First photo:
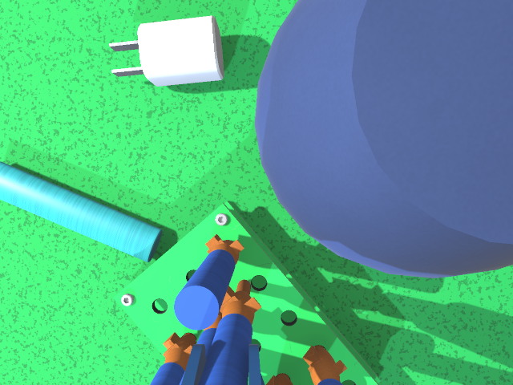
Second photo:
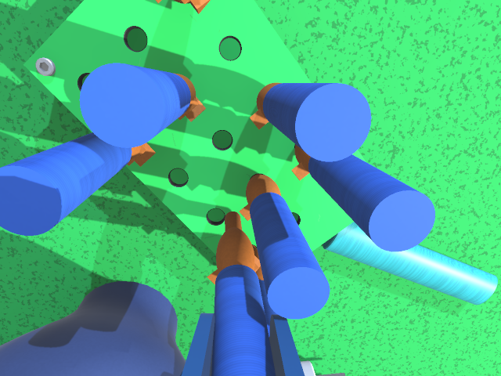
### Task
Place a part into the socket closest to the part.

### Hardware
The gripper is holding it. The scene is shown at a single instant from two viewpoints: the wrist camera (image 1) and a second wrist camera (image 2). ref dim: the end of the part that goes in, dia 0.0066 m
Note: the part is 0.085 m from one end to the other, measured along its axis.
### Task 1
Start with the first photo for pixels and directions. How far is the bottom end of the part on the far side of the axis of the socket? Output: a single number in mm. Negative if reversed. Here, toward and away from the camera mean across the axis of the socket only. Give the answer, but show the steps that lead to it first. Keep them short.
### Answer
The first photo: leading end at [244, 285], socket at [259, 283]
The second photo: leading end at [232, 218], socket at [215, 216]
Let g be the gap along the axis, d the offset away from the first photo's camera, and s the offset to the right in the first photo
s ≈ -6.9 mm
In the first photo it looks 2.0 mm out along the axis: 0.33 g + 0.94 d + 0.06 s = 2.0
In the second photo it looks 0.2 mm out along the axis: 0.41 g - 0.91 d - 0.08 s = 0.2
Solving: g = 2.7 mm, d = 1.6 mm
=> 1.6
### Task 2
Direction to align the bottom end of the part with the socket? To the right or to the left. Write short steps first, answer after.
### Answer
Leading end at [244, 285], socket at [259, 283]
Gap along the axis ≈ 2.8 mm
Pushed straight in, it lands at [244, 284]
Its miss has a component of 13.9 px to the left
Scale that way ≈ 2.02 px/mm
Offset = 13.9 / 2.02 = 6.9 mm
=> Right
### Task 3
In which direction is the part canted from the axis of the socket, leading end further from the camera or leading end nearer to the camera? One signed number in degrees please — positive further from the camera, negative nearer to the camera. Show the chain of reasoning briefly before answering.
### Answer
Leading end at [244, 285]
50 mm back along its center line: [232, 339]
If it were straight, that would be at [232, 339]
The difference has a component of 0.2 px further from the camera
At about 2.94 px/mm, that's 0.2 / 2.94 = 0.1 mm
Its tail end leans asin(0.1 / 50) = 0° that way
=> 0
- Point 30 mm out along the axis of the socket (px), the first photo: [256, 308]
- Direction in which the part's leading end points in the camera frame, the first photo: [0.06, -0.07, 1.00]
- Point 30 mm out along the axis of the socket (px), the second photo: [213, 254]
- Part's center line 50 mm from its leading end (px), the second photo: [238, 297]
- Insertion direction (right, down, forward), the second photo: [-0.06, -0.34, 0.94]
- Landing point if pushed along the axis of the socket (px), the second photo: [232, 215]
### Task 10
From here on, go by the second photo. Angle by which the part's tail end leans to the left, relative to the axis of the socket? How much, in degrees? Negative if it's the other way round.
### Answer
0
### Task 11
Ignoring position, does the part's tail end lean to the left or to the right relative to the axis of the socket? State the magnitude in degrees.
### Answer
0°
